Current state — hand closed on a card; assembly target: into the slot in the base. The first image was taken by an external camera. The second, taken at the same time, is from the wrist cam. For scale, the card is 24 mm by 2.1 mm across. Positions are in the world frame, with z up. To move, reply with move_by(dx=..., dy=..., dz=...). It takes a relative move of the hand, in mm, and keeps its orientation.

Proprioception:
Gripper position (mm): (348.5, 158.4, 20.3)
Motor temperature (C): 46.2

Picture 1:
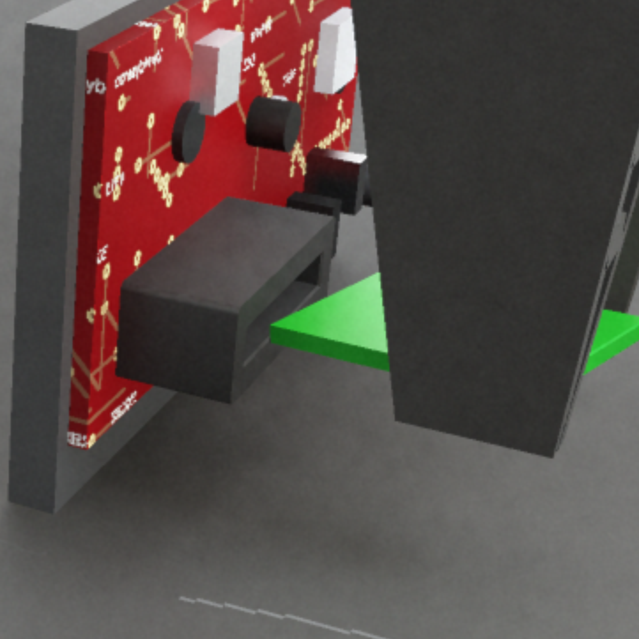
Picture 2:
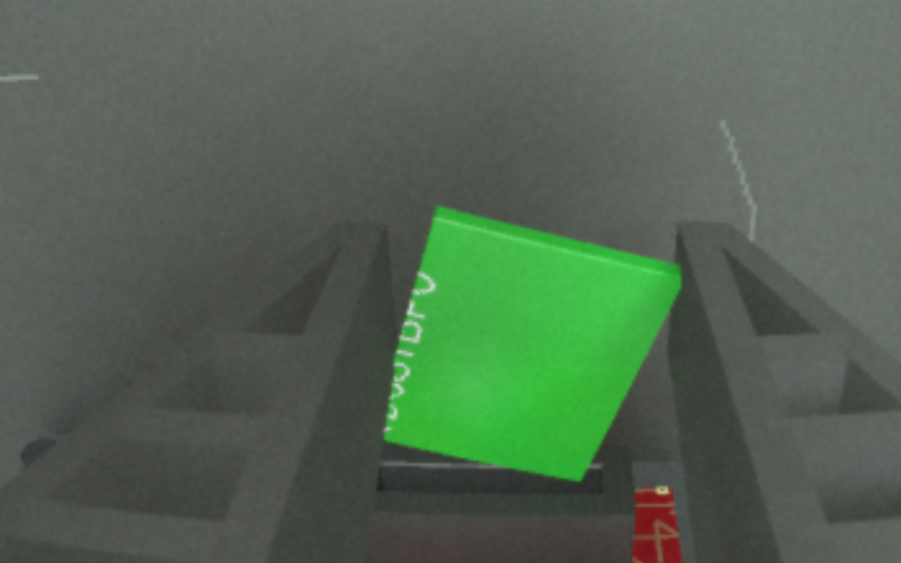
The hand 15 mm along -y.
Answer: move_by(dx=0.0, dy=-15.0, dz=0.0)
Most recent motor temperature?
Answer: 46.2 C
